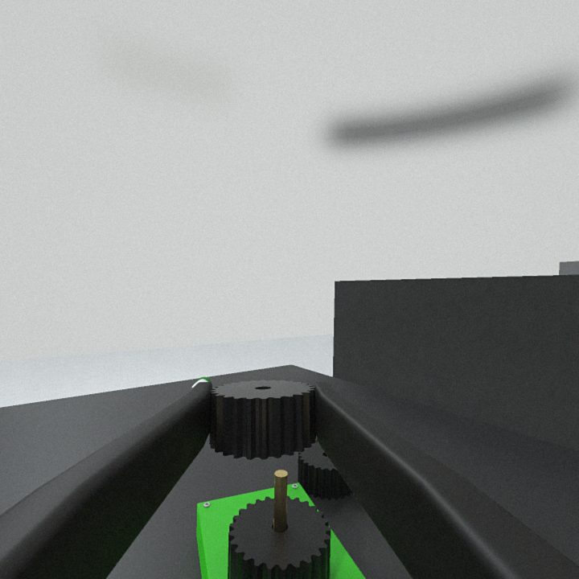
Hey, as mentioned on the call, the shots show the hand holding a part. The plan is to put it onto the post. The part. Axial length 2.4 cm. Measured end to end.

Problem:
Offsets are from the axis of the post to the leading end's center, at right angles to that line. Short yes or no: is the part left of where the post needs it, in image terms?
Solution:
Yes

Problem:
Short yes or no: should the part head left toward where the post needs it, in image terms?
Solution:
No

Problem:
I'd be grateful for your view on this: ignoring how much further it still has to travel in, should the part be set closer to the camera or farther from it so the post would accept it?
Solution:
farther

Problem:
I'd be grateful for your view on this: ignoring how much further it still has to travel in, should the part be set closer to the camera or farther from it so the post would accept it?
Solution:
farther

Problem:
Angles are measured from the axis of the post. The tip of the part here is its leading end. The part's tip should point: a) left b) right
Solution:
a

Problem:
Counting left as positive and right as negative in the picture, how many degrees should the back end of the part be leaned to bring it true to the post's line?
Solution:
-2°

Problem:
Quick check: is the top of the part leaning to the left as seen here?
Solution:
Yes.

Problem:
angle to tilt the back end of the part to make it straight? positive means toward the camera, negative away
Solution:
+6°

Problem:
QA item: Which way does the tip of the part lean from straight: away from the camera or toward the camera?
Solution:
The tip leans 6° toward the camera.

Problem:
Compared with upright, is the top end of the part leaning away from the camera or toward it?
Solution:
away
